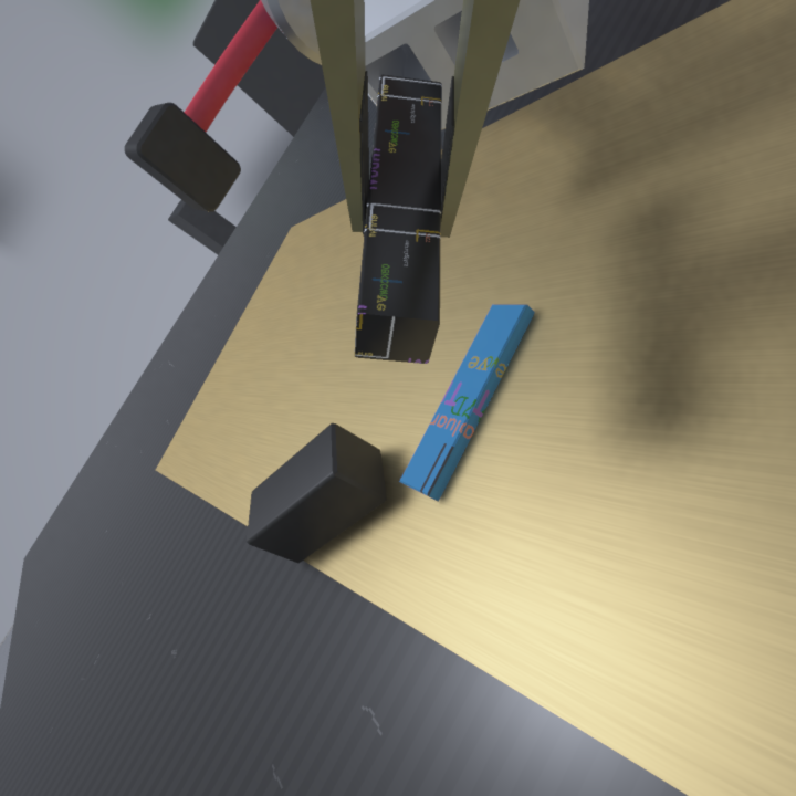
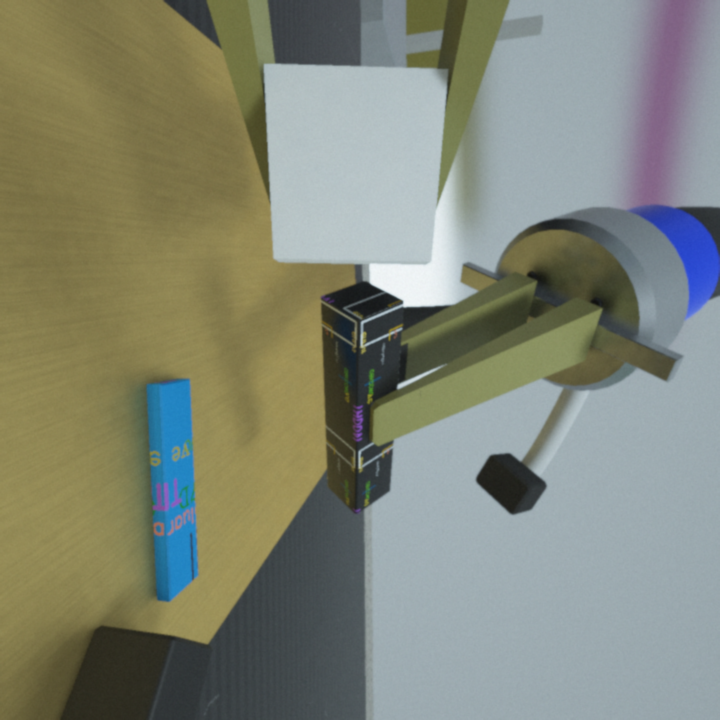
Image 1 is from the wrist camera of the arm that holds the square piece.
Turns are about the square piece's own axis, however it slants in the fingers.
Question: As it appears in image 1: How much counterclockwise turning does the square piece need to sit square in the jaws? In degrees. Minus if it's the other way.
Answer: +4
